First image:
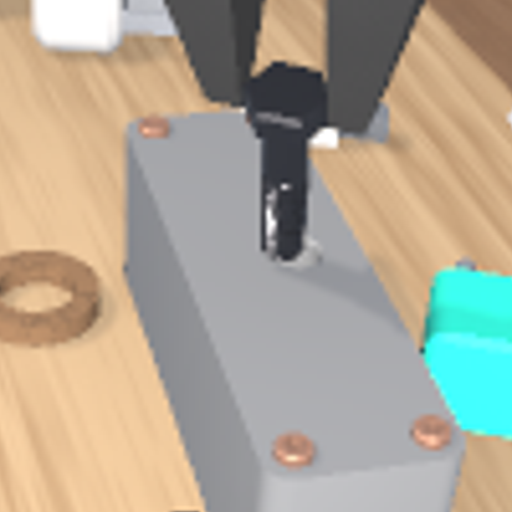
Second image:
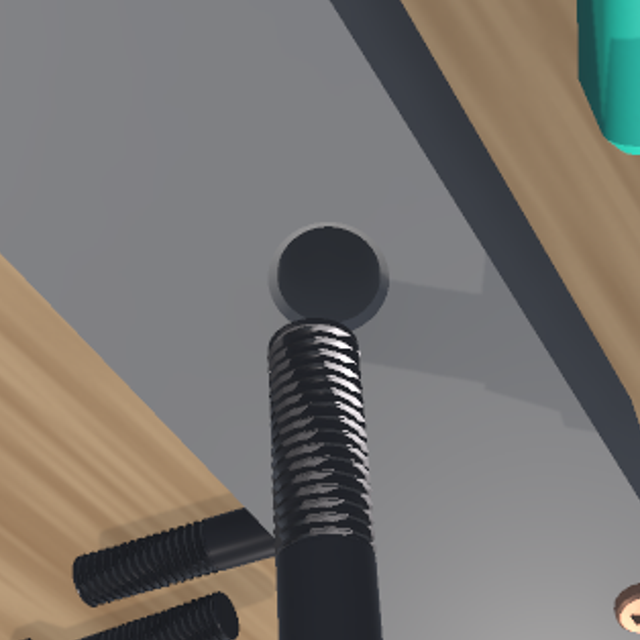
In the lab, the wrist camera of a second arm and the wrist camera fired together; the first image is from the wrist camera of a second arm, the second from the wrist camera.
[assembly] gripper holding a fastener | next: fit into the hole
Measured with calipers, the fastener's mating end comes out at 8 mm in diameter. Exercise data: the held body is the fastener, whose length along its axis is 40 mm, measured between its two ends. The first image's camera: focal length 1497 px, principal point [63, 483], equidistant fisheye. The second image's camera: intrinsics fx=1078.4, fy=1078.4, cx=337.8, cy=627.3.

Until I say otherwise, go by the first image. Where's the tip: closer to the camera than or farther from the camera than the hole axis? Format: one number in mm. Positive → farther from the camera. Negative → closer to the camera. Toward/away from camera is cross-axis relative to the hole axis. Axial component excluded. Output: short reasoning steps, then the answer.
The first image: tip at [282, 244], hole at [295, 250]
The second image: tip at [313, 346], hole at [328, 280]
Let g be the gap along the axis, d the offset away from the first image's camera, and s the offset to the right in the first image
s ≈ -2.3 mm
In the first image it looks 0.8 mm out along the axis: 0.82 g + 0.57 d = 0.8
In the second image it looks 5.4 mm out along the axis: 0.47 g - 0.85 d - 0.24 s = 5.4
Solving: g = 3.6 mm, d = -3.7 mm
So: -3.7

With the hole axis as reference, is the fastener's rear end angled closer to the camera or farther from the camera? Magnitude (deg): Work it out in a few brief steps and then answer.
If it were straight, the fastener would be seen about 55° from end-on
It's seen about 36° from end-on
Its rear end leans 55 - 36 = 19° closer to the camera, so its tip points farther from the camera
So: 19 deg closer

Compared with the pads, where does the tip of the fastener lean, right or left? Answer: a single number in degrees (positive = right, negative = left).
-3

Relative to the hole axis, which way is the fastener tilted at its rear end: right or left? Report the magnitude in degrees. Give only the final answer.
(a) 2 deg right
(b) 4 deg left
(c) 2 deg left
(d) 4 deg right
c
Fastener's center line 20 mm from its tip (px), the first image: [285, 173]
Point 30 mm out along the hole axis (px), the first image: [309, 104]
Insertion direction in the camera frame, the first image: [0.01, 0.72, 0.69]
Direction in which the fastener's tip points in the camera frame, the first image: [0.10, 0.45, 0.89]
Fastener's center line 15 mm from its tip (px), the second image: [322, 497]
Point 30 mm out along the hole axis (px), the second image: [325, 506]
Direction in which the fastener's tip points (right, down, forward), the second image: [-0.06, -0.91, 0.42]
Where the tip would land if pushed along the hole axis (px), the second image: [313, 324]
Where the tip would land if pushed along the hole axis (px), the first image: [281, 261]

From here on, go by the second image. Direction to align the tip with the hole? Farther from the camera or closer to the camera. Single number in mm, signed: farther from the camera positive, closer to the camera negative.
-4.2

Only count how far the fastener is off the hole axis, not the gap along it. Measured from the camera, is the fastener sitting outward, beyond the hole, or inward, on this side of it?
Outward
